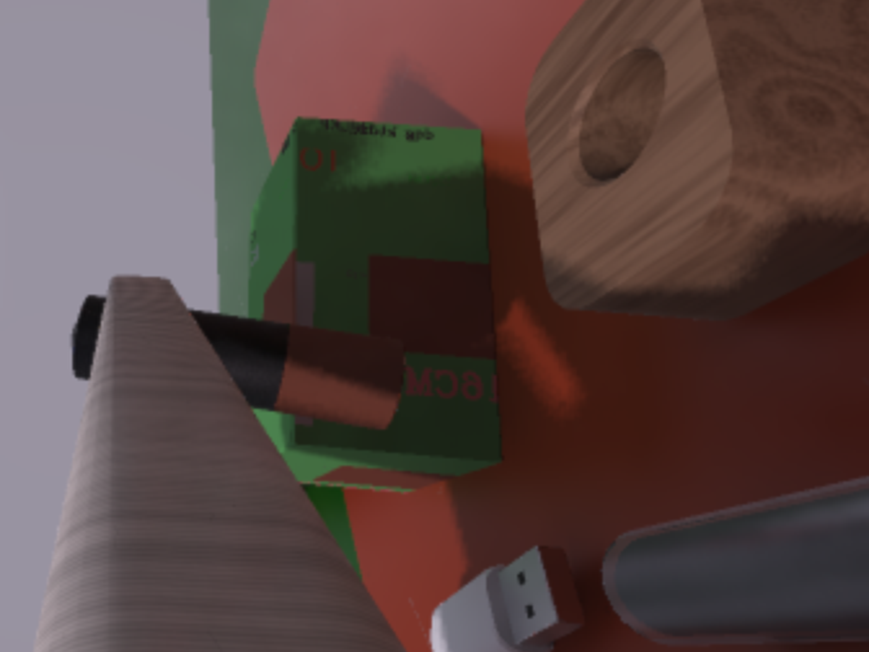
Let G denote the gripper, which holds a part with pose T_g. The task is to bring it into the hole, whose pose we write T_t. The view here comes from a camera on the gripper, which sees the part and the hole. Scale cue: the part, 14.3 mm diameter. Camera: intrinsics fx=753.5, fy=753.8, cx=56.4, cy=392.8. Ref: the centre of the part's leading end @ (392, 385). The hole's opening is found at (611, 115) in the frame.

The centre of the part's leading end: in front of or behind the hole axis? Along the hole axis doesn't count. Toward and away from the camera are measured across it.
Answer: behind
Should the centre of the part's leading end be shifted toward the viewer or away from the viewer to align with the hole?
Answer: toward
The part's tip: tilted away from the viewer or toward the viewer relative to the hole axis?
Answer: toward
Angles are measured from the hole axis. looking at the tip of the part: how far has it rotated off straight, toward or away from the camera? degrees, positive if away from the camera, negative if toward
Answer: -10.0°
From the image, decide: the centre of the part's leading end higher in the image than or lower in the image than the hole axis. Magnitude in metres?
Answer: 0.0383 m lower
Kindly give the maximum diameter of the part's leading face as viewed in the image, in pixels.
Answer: 92
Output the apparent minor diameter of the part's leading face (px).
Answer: 21
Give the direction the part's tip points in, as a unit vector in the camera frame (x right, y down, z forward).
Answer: [0.97, 0.17, -0.20]
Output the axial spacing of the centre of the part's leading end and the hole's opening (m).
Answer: 0.0133
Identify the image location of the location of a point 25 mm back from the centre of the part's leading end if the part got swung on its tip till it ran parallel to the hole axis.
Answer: (231, 371)
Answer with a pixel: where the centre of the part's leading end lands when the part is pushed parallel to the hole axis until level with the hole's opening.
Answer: (479, 392)
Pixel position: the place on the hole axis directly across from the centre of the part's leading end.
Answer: (500, 107)
